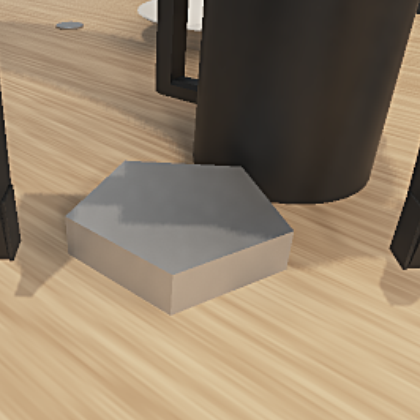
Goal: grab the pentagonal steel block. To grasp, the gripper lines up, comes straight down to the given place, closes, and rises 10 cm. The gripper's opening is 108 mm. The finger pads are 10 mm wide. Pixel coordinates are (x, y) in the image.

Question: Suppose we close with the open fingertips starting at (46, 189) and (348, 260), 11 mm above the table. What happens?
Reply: It's held firmly, and lifts cleanly.
